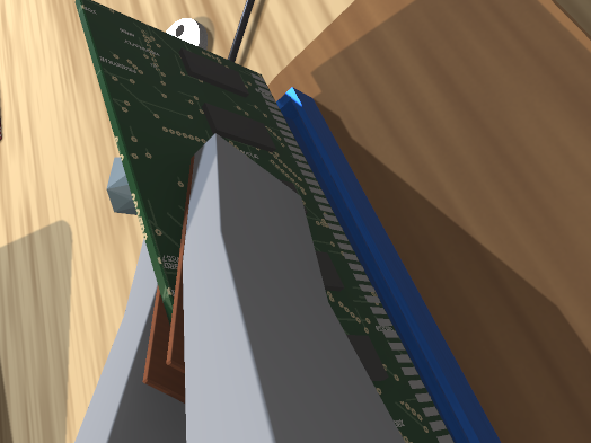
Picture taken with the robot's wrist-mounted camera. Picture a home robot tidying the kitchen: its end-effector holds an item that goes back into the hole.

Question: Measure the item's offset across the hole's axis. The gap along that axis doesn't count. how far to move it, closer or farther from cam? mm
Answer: closer, 7.2 mm
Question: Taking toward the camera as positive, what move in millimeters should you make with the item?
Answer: 7.2 mm
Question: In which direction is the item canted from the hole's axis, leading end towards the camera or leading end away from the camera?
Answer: towards
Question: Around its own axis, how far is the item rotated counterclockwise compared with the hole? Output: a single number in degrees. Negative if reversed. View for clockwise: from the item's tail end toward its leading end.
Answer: 1
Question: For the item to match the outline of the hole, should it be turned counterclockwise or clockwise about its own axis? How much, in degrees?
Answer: 1° clockwise
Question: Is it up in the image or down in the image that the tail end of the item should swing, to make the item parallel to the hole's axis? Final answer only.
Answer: up
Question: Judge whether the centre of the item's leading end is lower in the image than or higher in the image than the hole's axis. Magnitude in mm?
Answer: 6.8 mm higher
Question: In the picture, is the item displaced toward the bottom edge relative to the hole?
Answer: No
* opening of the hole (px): (371, 282)
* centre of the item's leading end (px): (340, 233)
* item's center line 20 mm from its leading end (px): (260, 216)
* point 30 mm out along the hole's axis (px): (251, 258)
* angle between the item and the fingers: 64°
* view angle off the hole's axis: 31°
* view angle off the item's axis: 37°
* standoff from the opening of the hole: 1.4 mm
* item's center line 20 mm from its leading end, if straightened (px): (266, 211)
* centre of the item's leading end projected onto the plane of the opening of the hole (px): (345, 234)
